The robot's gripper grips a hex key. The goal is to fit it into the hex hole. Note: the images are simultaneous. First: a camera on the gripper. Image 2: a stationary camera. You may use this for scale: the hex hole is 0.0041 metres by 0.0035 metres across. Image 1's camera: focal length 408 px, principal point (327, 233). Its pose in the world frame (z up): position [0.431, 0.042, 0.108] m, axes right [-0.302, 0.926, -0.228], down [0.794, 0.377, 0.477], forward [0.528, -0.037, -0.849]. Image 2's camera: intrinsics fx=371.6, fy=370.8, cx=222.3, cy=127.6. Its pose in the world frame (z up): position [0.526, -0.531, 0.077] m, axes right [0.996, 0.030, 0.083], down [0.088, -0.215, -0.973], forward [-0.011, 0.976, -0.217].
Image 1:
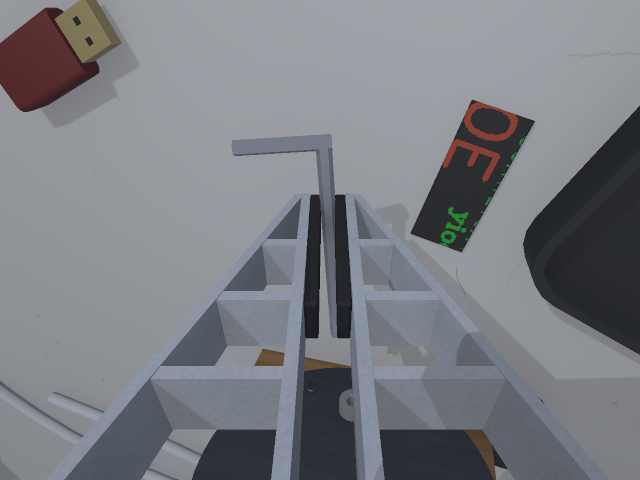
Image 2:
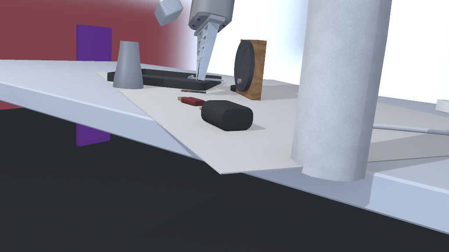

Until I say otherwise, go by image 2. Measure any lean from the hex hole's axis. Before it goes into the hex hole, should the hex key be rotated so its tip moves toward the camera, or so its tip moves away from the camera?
It should be rotated so its tip moves toward the camera.
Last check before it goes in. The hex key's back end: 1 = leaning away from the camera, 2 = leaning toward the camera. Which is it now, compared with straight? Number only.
2
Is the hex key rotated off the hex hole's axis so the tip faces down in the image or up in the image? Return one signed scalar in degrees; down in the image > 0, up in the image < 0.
+1
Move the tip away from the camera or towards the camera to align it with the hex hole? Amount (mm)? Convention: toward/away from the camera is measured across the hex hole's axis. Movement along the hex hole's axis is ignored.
6.1 mm away
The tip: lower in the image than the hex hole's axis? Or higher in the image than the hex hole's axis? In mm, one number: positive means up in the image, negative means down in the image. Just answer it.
-0.1
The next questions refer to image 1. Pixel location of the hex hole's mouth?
(352, 400)
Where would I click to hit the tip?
(337, 334)
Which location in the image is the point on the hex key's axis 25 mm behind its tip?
(331, 260)
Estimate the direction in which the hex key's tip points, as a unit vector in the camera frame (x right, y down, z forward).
[0.06, 0.86, 0.50]
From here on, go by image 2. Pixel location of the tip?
(223, 80)
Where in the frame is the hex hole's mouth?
(238, 81)
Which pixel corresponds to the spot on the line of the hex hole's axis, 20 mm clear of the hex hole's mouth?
(226, 80)
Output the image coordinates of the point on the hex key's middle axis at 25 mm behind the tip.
(208, 79)
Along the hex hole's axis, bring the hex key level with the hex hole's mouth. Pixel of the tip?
(239, 81)
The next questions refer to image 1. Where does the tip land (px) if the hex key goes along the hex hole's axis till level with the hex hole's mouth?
(333, 397)
